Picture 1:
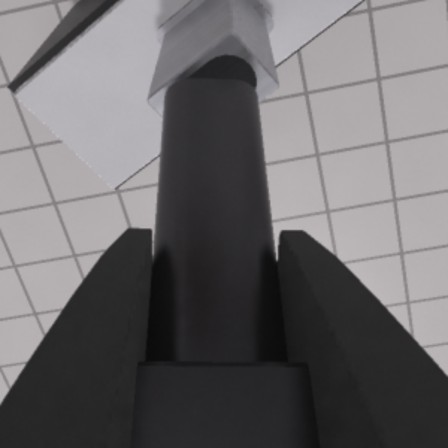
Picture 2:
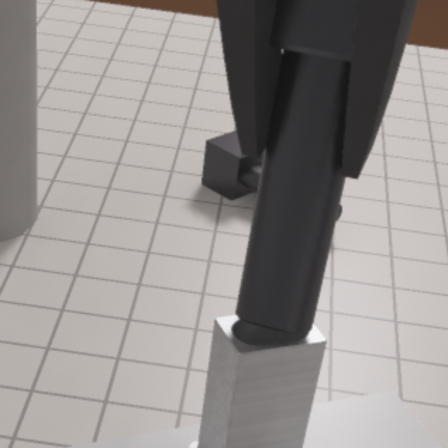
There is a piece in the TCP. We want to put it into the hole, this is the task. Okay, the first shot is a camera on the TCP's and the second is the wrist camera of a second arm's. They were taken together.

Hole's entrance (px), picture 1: [212, 93]
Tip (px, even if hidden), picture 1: [211, 98]
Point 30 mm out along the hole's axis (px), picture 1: [209, 175]
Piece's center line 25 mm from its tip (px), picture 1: [213, 198]
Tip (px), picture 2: [273, 322]
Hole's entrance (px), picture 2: [270, 329]
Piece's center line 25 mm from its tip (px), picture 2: [295, 214]
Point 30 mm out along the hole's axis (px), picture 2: [292, 210]
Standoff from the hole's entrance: 2 mm
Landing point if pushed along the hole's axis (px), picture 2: [272, 328]
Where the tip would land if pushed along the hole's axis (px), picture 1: [211, 95]
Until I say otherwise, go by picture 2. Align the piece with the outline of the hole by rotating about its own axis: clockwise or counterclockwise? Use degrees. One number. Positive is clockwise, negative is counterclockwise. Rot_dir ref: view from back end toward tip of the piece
-42.7
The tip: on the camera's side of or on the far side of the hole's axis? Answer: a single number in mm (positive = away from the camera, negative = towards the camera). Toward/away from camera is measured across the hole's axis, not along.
0
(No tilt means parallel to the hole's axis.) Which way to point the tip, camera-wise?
Away from the camera.
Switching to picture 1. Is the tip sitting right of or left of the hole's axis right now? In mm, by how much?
0 mm
